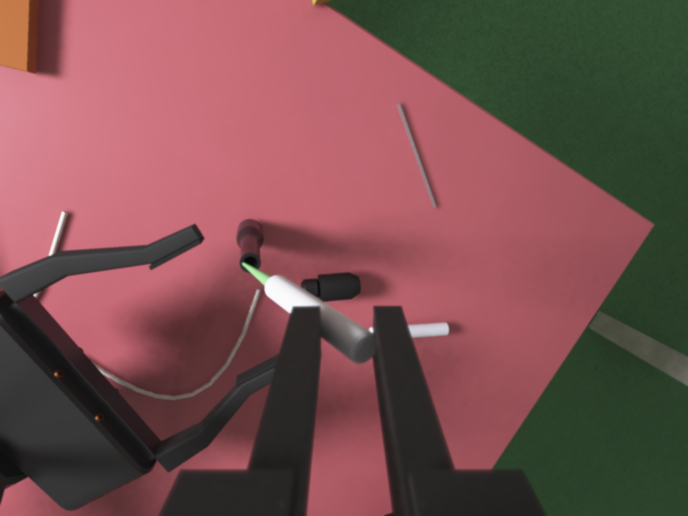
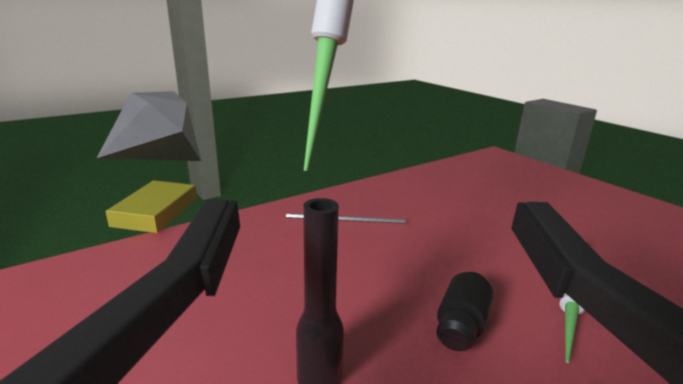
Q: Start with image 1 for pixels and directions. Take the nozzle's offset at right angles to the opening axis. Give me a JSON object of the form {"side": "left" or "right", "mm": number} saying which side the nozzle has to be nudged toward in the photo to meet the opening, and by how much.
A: {"side": "right", "mm": 3.7}

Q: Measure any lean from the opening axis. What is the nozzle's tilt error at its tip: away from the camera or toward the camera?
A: The tip is off by 2.4° away from the camera.

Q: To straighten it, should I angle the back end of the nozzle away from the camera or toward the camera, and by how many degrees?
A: Away from the camera, 2.4 degrees

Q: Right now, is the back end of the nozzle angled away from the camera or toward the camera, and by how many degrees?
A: Toward the camera, 2.4 degrees

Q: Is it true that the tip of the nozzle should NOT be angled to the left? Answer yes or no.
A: yes

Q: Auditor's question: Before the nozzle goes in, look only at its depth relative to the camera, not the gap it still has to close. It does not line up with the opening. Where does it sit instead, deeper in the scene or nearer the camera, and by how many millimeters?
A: Nearer the camera, 3.6 mm

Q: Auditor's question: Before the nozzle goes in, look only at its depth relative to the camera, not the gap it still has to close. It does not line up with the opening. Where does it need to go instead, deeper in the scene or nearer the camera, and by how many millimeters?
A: Deeper in the scene, 3.6 mm

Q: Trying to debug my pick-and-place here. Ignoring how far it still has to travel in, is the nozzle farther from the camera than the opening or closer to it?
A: Closer
